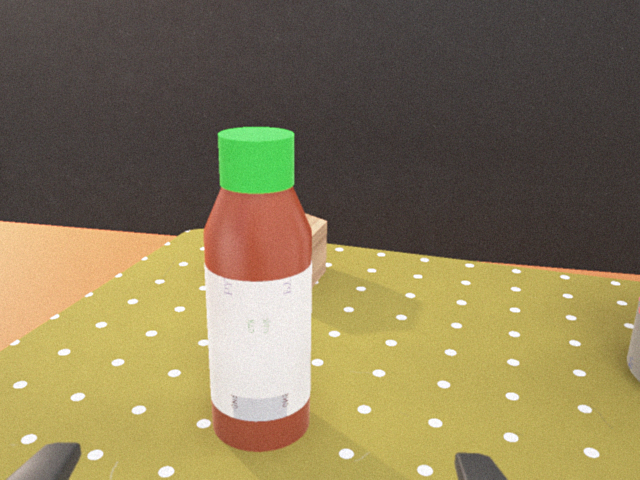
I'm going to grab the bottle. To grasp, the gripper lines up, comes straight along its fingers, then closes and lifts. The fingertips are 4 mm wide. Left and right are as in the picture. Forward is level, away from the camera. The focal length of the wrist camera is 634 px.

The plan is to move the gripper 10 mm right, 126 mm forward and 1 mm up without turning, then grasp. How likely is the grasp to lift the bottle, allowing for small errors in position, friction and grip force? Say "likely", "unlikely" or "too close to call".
unlikely

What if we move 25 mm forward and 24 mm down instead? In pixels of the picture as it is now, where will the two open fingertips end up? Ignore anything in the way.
[126, 463] and [426, 471]

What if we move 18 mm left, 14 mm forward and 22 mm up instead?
[8, 319] and [365, 327]
